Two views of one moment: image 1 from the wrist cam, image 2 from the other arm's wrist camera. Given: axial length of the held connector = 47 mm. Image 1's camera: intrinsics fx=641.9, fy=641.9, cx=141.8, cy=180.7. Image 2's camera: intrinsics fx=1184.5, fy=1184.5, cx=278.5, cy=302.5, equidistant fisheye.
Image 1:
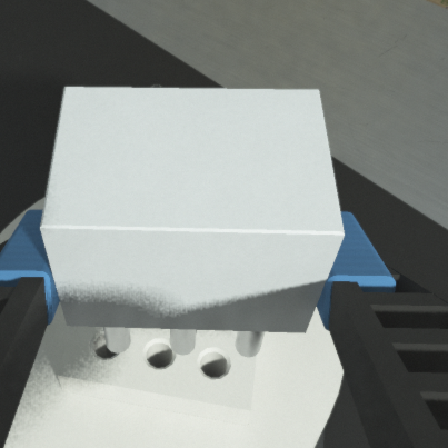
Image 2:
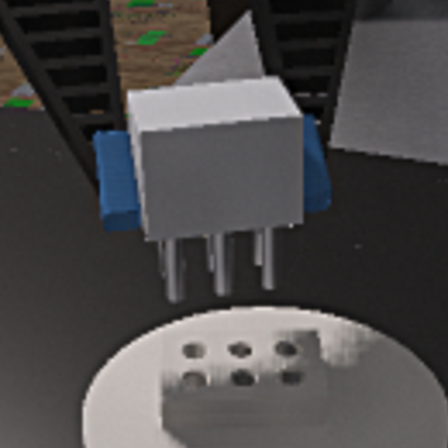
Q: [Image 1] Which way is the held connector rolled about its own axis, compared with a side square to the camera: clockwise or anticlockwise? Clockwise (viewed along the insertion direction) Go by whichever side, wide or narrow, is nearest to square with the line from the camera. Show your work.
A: Across its tip, its midline runs from (111, 311) to (254, 315)
Square to the camera, that would run from (112, 309) to (254, 318)
So it's rolled about 2° anticlockwise
So: Anticlockwise
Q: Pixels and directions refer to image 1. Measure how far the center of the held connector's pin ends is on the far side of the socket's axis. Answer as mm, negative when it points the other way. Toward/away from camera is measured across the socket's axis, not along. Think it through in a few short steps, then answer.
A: Image 1: tip at (182, 313), socket at (164, 329)
Image 2: tip at (219, 278), socket at (242, 363)
Let g be the gap along the axis, d the offset away from image 1's camera, and s the offset to the right in image 1
s ≈ 3.9 mm
In image 1 it looks 2.7 mm out along the axis: 0.45 g + 0.89 d - 0.03 s = 2.7
In image 2 it looks 21.3 mm out along the axis: 0.81 g - 0.58 d - 0.14 s = 21.3
Solving: g = 21.5 mm, d = -7.7 mm
So: -7.7
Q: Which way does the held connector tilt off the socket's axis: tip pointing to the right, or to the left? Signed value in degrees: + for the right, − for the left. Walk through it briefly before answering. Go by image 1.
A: Tip at (182, 313)
30 mm back along its center line: (187, 225)
If it were straight, that would be at (182, 220)
The difference has a component of 4.3 px to the right
At about 6.46 px/mm, that's 4.3 / 6.46 = 0.7 mm
Its tail end leans asin(0.7 / 30) = 1° that way, so its tip points to the left
So: -1
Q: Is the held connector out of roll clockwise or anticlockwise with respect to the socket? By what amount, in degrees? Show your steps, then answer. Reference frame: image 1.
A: Across its tip, its midline runs from (111, 311) to (254, 315)
Matched to the socket, that would run from (113, 301) to (254, 326)
So it's rolled about 9° anticlockwise
So: 9° anticlockwise
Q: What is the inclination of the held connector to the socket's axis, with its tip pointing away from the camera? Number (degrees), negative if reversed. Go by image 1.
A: +2
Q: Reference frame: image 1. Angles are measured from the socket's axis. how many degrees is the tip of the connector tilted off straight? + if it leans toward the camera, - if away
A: -2°
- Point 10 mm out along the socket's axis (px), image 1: (163, 307)
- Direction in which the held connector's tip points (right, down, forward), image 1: [0.03, 0.62, 0.79]
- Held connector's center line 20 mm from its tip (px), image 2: (216, 207)
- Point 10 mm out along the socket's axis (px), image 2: (242, 331)
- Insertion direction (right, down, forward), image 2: [-0.02, 0.83, 0.55]
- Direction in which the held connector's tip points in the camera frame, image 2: [0.01, 0.85, 0.53]
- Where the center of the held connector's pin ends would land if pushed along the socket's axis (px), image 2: (220, 348)
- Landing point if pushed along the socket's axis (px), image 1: (183, 361)
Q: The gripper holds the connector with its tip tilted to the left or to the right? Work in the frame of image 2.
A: The tip is tilted to the right.
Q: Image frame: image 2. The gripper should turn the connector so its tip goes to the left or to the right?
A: So the tip goes to the left.
